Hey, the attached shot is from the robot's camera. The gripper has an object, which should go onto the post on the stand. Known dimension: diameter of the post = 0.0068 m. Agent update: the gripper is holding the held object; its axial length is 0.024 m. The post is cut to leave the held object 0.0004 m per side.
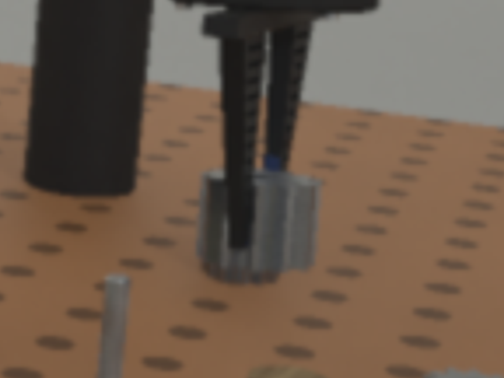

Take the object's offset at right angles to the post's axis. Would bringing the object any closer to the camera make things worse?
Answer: No
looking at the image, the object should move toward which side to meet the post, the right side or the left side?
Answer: the left side
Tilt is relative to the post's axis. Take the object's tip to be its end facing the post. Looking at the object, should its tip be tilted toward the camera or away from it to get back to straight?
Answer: away
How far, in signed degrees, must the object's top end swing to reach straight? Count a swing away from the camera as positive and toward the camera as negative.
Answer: -5°
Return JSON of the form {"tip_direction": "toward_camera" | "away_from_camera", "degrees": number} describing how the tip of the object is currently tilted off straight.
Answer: {"tip_direction": "toward_camera", "degrees": 5}
